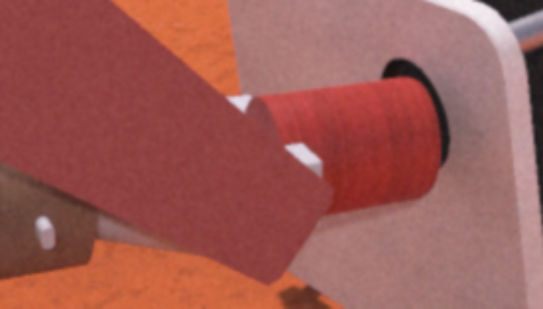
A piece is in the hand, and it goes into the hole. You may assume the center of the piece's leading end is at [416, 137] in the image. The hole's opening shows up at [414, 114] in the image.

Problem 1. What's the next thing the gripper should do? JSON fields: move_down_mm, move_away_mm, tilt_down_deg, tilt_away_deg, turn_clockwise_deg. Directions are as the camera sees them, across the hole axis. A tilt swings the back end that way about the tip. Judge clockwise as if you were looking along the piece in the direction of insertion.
{"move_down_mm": -3.3, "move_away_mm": 7.0, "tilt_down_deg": 13, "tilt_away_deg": -5, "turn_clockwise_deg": 0}
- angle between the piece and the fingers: 42°
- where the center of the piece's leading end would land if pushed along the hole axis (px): [442, 126]
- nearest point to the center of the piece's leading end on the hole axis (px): [387, 125]
